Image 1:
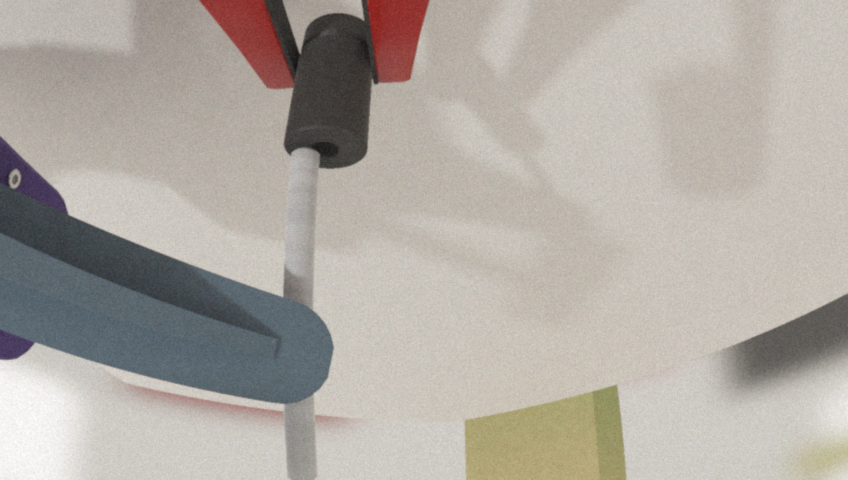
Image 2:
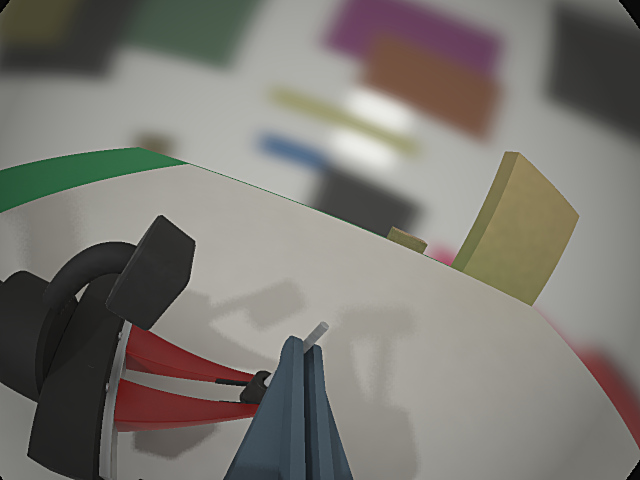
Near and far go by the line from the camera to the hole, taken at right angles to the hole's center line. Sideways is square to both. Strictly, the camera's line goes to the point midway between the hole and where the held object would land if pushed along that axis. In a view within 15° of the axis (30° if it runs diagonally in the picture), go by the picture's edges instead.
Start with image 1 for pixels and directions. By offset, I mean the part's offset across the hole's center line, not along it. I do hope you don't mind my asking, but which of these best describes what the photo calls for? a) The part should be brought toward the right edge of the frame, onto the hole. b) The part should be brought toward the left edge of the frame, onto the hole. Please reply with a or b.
a

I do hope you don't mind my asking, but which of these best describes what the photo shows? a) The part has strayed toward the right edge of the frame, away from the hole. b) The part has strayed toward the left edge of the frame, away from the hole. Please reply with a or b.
b

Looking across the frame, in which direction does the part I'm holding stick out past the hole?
To the left.

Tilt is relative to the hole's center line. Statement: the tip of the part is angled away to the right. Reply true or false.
false

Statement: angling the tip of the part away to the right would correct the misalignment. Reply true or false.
true

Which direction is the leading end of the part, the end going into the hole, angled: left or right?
left

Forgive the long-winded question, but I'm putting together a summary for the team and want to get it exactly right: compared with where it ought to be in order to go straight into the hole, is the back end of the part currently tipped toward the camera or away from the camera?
Away

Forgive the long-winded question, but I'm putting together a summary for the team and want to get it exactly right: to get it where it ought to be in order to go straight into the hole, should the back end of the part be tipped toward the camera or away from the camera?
Toward

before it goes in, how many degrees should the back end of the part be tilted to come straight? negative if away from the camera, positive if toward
+5°
